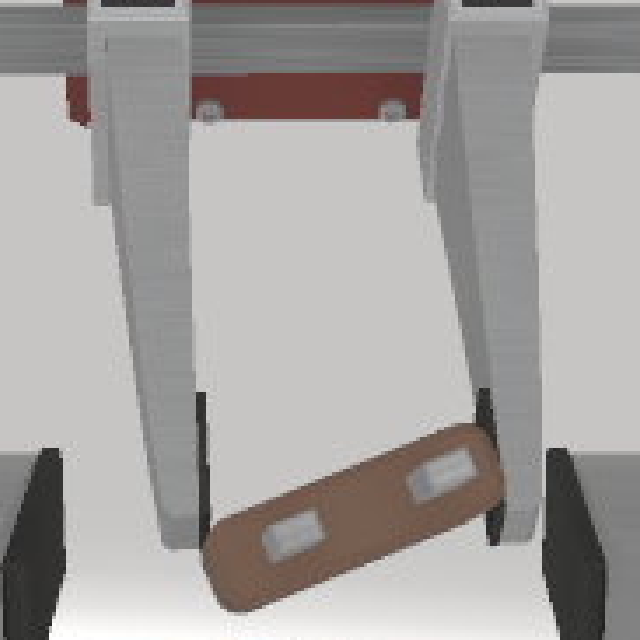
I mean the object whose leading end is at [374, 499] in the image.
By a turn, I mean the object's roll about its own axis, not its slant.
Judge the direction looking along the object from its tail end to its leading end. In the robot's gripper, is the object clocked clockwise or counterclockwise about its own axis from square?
Clockwise

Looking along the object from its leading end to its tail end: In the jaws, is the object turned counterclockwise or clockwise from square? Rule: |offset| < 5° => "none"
Counterclockwise
